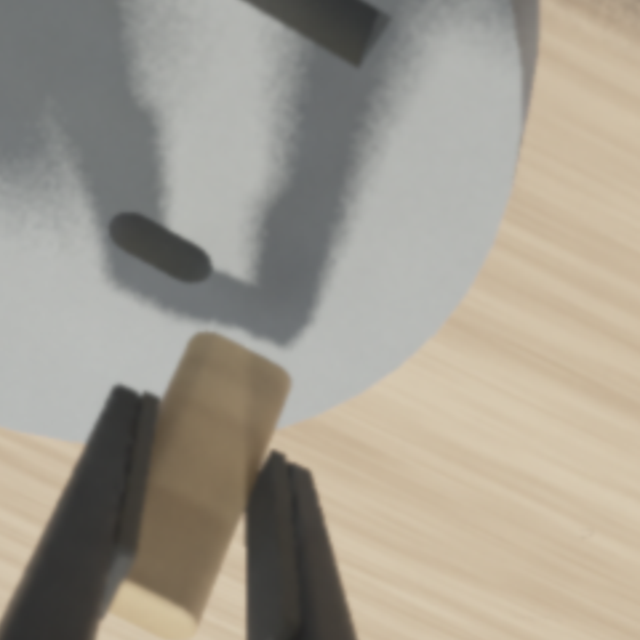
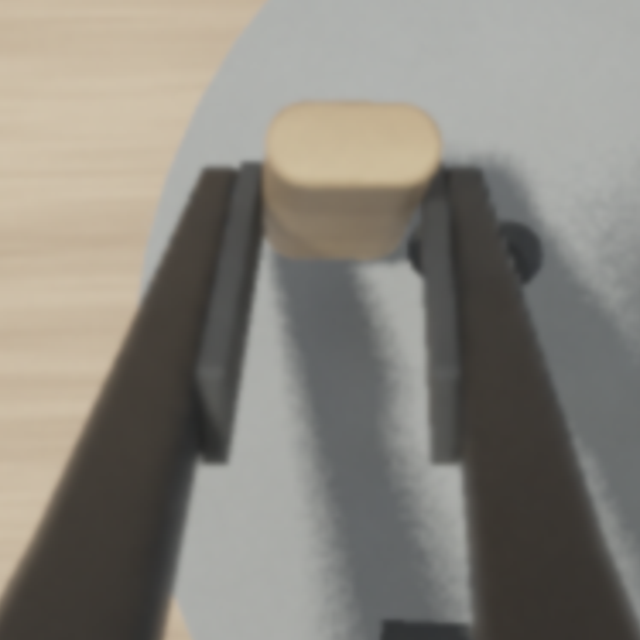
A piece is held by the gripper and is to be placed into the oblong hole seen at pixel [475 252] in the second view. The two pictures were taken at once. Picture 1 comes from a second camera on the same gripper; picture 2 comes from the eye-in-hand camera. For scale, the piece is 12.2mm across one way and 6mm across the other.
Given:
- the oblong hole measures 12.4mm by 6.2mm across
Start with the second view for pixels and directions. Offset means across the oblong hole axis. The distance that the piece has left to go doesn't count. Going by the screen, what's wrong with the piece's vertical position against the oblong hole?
It's high
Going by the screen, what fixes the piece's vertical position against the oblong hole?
Bring it lower
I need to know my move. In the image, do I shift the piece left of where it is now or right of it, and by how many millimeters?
Right of it, 12.9 mm
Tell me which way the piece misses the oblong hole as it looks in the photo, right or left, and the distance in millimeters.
Left, 12.9 millimeters
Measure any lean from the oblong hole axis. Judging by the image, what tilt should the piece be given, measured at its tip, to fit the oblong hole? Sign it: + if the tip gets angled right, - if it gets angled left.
2°
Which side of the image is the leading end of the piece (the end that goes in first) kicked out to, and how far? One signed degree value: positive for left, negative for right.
2°
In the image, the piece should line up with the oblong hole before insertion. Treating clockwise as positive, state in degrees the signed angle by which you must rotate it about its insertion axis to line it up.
+3°
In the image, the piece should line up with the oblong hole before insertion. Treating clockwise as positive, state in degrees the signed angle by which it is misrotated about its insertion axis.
-3°
